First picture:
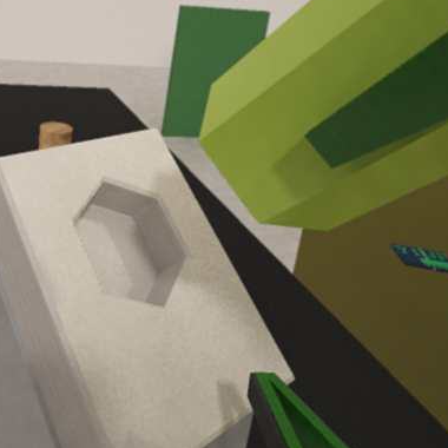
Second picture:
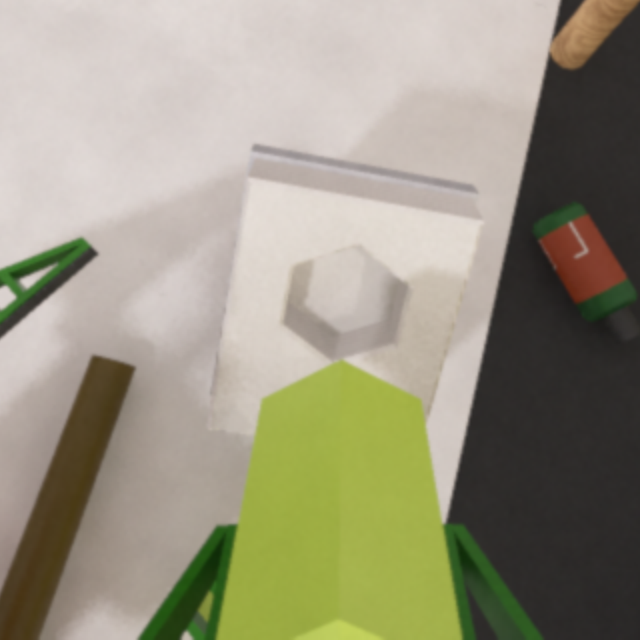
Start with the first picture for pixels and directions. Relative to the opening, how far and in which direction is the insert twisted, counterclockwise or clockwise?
It's twisted 11° counterclockwise.
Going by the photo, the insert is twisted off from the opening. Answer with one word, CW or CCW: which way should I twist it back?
CW
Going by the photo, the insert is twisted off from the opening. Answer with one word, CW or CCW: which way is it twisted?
CCW
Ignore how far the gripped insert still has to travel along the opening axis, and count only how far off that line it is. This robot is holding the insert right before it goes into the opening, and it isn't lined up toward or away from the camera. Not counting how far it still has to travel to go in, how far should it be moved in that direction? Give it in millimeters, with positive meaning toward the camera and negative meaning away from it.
-1 mm
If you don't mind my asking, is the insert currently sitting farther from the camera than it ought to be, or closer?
closer
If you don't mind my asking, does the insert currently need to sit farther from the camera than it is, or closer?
farther
